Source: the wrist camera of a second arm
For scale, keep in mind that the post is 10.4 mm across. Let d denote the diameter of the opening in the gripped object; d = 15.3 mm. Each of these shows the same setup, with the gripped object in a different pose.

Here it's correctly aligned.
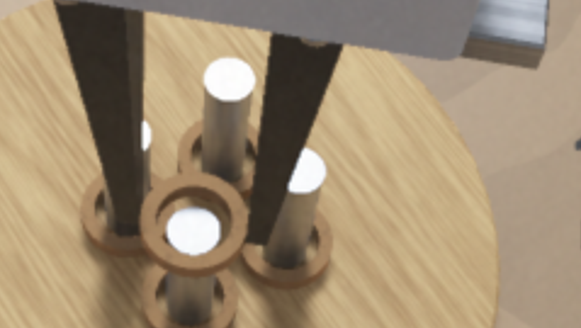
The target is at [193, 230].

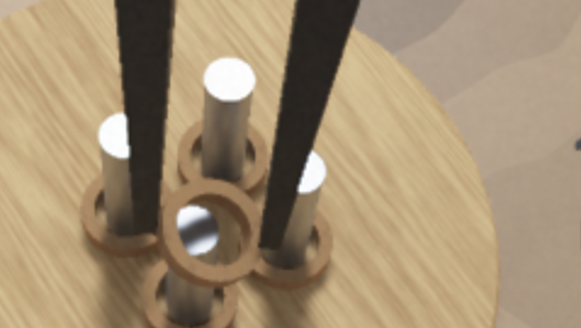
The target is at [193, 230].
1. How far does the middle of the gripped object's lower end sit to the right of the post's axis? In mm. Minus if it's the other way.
+2.8

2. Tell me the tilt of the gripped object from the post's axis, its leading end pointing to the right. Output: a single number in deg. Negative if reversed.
-17

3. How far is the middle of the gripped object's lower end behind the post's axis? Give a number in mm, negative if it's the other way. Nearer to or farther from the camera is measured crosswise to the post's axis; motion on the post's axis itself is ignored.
-3.0

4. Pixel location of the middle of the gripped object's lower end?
[207, 237]

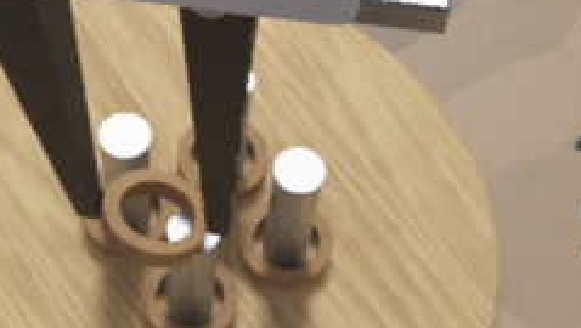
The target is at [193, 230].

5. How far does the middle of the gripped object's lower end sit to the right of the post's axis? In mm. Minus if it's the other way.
-8.2

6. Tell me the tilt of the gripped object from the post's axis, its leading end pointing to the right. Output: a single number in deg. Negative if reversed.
-11

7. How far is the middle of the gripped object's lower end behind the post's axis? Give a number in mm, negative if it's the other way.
-0.6

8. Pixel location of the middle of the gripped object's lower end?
[152, 225]

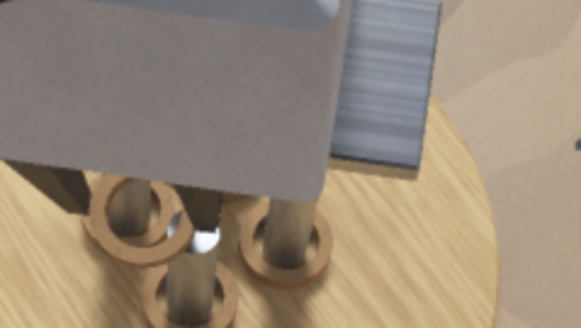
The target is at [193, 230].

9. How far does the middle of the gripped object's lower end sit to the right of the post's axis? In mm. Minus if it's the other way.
-9.6

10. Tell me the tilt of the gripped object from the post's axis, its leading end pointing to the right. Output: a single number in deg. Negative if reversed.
+5

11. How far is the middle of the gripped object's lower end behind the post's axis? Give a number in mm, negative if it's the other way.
+1.7

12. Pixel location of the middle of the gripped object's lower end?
[145, 216]

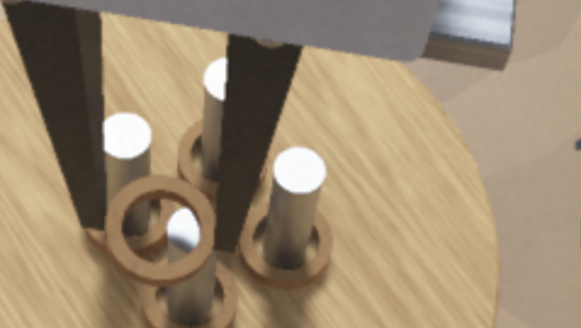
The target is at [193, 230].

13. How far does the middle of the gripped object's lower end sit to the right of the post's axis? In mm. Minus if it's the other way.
-6.7

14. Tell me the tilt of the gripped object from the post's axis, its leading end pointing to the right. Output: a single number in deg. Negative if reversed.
-3

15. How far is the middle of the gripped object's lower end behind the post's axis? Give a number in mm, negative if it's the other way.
-4.6

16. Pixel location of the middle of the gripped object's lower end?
[159, 234]

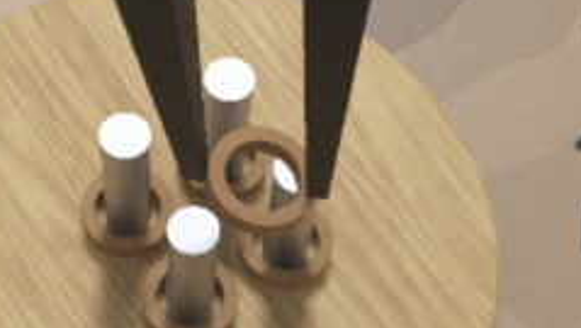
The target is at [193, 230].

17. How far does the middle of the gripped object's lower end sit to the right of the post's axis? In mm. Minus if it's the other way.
+11.8

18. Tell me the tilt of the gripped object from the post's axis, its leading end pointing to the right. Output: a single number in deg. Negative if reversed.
-10

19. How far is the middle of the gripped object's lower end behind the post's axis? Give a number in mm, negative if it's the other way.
+4.2

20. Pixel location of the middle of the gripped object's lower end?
[257, 186]

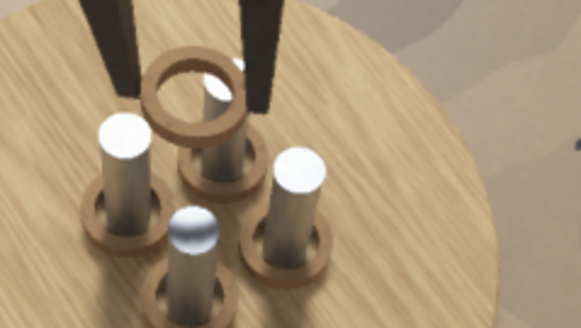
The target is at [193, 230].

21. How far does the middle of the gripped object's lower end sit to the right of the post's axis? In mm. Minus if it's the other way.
-1.2

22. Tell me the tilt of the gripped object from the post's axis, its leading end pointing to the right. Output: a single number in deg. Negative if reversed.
-2

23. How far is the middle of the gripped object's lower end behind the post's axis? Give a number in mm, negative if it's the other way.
+20.9

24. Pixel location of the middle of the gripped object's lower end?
[194, 103]
